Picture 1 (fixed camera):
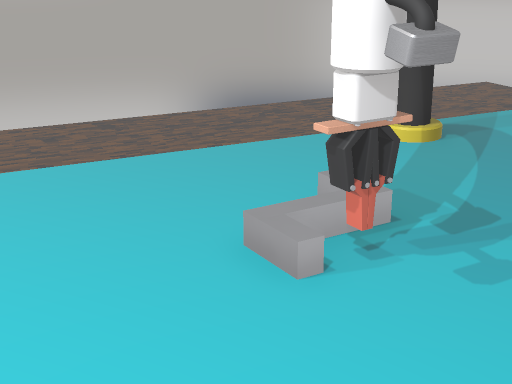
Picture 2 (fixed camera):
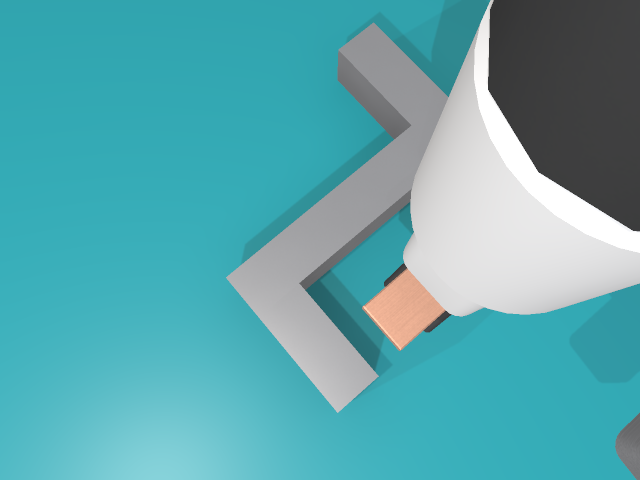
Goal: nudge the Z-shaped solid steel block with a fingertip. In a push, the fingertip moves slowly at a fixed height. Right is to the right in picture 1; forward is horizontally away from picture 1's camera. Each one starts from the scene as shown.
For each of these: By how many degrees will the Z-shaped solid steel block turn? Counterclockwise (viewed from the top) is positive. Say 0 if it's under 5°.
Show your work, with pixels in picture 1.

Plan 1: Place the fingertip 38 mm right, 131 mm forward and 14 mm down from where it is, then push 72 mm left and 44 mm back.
Center of mass: [320, 216]
Path: [377, 193] to [311, 207]
Looking along the push, its line passes 35 mm right of the center of mass.
Pushing on the right turns it counterclockwise.
Answer: 13

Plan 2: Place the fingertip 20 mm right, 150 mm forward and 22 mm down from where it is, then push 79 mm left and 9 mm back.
Center of mass: [320, 216]
Path: [358, 194] to [285, 197]
Looking along the push, its line passes 95 mm right of the center of mass.
Pushing on the right turns it counterclockwise.
Answer: 28

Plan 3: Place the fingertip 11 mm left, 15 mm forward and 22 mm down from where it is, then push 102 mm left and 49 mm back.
Center of mass: [320, 216]
Path: [343, 242] to [228, 265]
Looking along the push, its line passes 38 mm left of the center of mass.
Pushing on the left turns it clockwise.
Answer: -15
